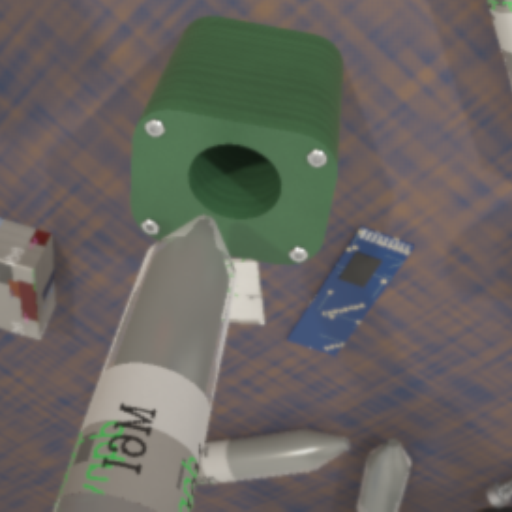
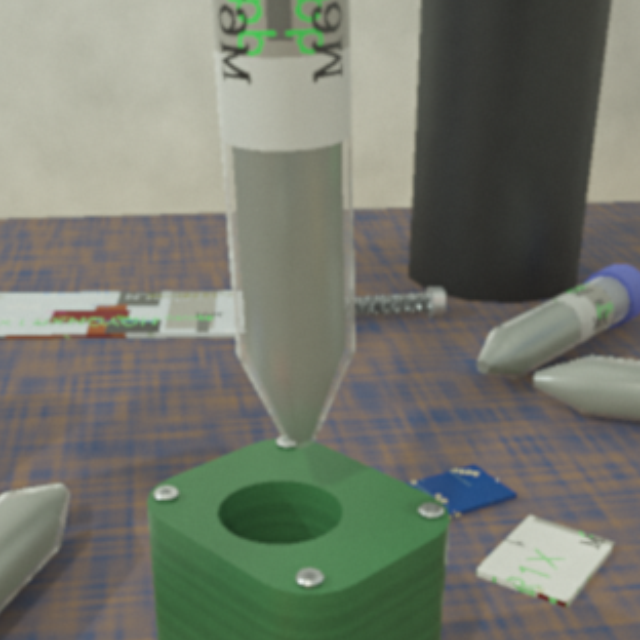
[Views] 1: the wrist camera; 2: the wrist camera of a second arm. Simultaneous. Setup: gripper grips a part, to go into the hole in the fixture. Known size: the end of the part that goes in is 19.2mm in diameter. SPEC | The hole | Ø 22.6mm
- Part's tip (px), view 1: (205, 223)
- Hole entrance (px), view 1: (234, 183)
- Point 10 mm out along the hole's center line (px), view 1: (228, 209)
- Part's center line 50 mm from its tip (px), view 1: (155, 392)
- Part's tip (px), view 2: (300, 441)
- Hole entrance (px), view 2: (280, 511)
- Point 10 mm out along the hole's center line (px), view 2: (279, 462)
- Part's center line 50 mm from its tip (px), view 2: (287, 147)
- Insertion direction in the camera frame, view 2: [-0.02, 0.89, 0.45]
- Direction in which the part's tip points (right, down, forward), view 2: [0.02, 0.87, 0.50]
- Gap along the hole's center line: 0.015 m
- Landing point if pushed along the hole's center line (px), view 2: (300, 518)
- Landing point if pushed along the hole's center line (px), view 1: (216, 182)
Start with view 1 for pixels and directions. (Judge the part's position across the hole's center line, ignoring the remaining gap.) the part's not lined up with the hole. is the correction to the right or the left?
to the right
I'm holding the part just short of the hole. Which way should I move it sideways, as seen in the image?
Right.
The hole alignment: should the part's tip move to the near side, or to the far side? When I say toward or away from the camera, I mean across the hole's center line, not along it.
Near side
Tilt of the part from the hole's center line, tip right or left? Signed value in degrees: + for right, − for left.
1.0
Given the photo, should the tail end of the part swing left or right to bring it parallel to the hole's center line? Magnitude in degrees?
Right, 1.0 degrees
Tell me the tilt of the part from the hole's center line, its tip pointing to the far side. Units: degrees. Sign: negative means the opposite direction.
3.6
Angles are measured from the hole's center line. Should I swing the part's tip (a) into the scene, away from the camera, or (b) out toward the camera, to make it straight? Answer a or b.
b
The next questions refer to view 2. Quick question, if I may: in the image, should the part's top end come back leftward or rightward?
It should come back 2.3° rightward.
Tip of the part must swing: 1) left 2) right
1
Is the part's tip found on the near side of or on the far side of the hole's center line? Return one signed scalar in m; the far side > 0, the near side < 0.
-0.002
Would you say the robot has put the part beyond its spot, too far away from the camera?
No
